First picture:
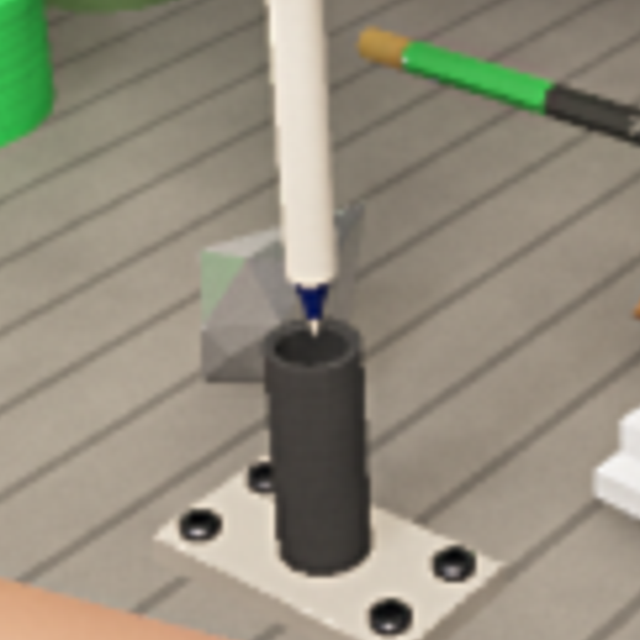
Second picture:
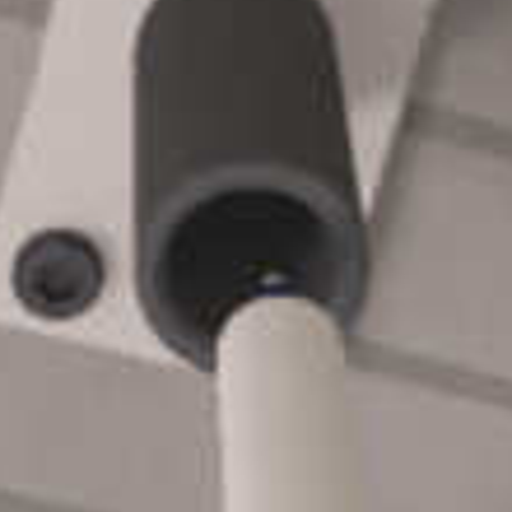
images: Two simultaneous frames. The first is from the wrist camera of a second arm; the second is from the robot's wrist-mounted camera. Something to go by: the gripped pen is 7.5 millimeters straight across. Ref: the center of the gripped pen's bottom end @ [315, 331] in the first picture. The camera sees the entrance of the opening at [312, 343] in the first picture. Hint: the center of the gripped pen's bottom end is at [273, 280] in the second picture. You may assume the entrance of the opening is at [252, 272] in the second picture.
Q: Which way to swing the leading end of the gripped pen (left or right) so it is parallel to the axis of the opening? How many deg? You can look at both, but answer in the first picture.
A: 0.0 degrees
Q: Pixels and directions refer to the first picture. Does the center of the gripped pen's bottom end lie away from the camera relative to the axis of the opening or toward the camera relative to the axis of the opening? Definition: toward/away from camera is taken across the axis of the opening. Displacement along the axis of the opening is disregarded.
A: Away
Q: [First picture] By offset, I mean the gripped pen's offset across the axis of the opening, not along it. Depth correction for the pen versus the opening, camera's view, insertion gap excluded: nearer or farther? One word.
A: nearer
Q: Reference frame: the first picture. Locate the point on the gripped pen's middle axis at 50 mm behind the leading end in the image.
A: [296, 29]
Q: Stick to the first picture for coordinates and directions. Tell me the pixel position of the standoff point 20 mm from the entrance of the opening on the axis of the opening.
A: [305, 227]
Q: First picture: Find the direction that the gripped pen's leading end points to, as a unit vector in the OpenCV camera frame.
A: [0.03, 0.89, 0.45]
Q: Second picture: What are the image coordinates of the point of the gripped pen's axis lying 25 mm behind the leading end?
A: [291, 470]
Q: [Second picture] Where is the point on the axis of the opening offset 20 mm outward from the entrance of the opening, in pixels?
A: [264, 418]
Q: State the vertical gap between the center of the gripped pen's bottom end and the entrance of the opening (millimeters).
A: 1 mm
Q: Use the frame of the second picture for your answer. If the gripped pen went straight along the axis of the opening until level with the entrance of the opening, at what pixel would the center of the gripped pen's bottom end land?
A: [272, 271]
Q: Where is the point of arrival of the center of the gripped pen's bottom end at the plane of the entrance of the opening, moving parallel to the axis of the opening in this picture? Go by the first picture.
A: [315, 339]
